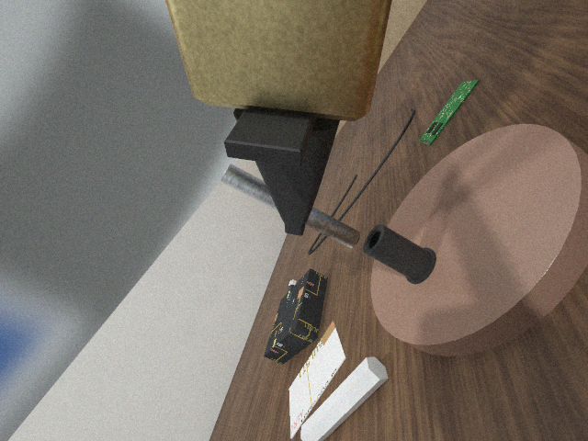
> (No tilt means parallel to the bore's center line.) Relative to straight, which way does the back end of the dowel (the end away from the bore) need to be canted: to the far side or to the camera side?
Far side
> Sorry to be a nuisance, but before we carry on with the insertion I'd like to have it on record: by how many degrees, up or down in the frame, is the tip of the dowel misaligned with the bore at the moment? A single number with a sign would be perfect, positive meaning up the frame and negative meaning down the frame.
+2°
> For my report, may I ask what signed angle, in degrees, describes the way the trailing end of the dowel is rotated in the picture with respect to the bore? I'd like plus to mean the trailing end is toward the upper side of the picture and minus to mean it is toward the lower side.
-2°
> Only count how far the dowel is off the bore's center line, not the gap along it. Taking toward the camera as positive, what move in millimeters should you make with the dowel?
2.9 mm
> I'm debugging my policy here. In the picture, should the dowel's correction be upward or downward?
Upward
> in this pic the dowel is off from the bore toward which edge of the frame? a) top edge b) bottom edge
b
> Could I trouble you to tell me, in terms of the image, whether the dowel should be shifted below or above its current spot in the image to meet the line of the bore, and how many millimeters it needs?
Above, 6.1 mm
